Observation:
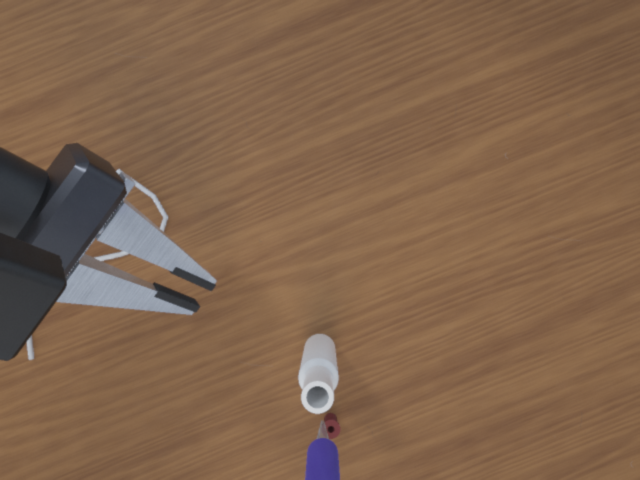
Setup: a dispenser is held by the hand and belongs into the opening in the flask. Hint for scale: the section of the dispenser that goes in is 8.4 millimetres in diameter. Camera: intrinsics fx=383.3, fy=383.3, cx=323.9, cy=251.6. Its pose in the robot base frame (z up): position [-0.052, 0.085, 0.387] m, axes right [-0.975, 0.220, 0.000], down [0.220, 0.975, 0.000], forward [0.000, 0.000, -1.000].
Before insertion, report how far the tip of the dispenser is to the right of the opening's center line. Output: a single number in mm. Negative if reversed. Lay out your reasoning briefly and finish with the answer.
Tip at (322, 421), opening at (317, 397)
Gap along the axis ≈ 28.4 mm
Pushed straight in, it lands at (322, 400)
Its miss has a component of 5.5 px to the right
Scale that way ≈ 1.66 px/mm
Offset = 5.5 / 1.66 = 3.3 mm
Final answer: 3.3
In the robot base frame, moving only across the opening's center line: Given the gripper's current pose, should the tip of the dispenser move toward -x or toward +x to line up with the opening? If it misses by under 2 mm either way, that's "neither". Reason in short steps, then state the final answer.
Move to the right ≈ -3.3 mm, along [-0.97, 0.25, 0.00]
Move further from the camera ≈ -2.1 mm, along [0.25, 0.97, 0.00]
x: -3.3 × -0.97 + -2.1 × 0.25 = 2.7 mm
Final answer: +x
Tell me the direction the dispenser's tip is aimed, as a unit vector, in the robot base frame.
[0.00, 0.00, -1.00]
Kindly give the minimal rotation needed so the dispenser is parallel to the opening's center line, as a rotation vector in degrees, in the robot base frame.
[0, 0, 0]
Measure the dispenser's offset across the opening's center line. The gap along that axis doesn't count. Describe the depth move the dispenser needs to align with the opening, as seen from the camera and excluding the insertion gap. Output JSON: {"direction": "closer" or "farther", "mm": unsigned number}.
{"direction": "closer", "mm": 2.1}
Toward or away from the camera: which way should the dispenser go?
Toward the camera
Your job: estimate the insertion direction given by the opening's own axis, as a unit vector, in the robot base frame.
[0.00, 0.00, -1.00]
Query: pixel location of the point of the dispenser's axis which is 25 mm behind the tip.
(322, 445)
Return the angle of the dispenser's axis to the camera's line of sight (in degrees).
24
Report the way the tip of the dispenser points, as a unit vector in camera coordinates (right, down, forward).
[0.00, 0.00, 1.00]
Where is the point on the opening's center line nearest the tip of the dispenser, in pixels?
(316, 417)
